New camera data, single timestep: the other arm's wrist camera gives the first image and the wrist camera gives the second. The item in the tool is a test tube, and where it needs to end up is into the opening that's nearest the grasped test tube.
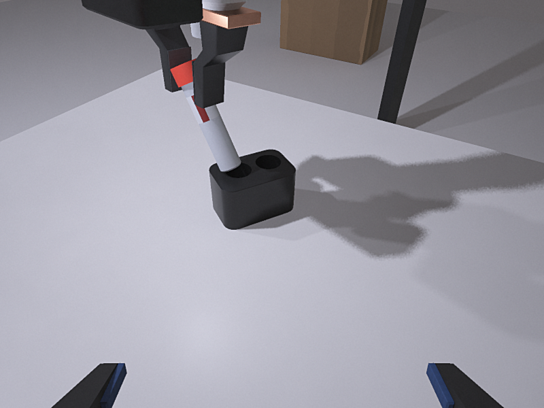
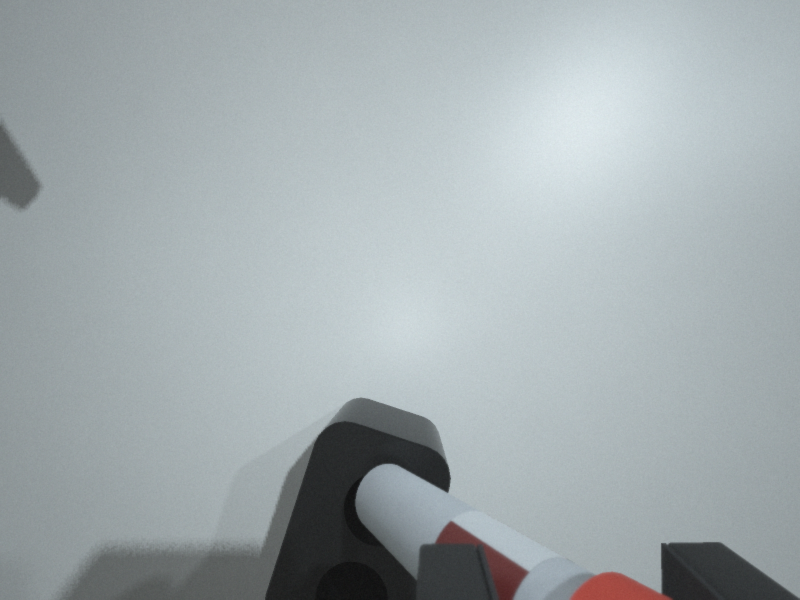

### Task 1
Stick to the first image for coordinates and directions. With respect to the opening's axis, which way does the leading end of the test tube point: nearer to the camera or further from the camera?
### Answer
Nearer

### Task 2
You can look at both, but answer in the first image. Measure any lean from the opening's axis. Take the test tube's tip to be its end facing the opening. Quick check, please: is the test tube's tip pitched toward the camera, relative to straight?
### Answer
Yes

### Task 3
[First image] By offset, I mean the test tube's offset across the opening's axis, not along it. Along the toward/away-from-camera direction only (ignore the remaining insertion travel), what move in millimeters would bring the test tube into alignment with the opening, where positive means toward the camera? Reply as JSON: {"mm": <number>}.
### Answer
{"mm": -2.3}

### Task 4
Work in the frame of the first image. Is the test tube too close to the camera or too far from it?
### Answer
Too close

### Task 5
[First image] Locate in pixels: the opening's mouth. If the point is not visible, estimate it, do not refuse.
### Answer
[238, 170]

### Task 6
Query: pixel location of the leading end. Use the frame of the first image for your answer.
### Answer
[231, 167]

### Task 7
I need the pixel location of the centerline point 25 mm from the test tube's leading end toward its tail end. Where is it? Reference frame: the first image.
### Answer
[216, 134]

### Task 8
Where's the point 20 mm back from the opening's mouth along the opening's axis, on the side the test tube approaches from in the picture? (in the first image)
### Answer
[237, 146]

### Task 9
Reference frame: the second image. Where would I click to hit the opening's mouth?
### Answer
[379, 509]

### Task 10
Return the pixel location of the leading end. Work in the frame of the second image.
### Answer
[383, 495]

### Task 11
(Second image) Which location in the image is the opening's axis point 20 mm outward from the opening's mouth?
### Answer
[372, 552]

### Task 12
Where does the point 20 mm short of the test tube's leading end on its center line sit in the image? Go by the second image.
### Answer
[422, 525]

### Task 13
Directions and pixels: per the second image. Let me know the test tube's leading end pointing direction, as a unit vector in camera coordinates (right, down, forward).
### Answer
[-0.44, 0.14, 0.89]

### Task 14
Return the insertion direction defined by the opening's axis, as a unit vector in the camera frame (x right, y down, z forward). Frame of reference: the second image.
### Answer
[0.02, 0.07, 1.00]

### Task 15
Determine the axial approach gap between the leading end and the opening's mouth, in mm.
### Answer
4.4

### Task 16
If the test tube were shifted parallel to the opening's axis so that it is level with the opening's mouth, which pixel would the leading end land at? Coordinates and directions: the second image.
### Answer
[384, 488]

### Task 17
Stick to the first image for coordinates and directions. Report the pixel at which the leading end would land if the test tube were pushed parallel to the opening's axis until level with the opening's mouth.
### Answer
[231, 172]
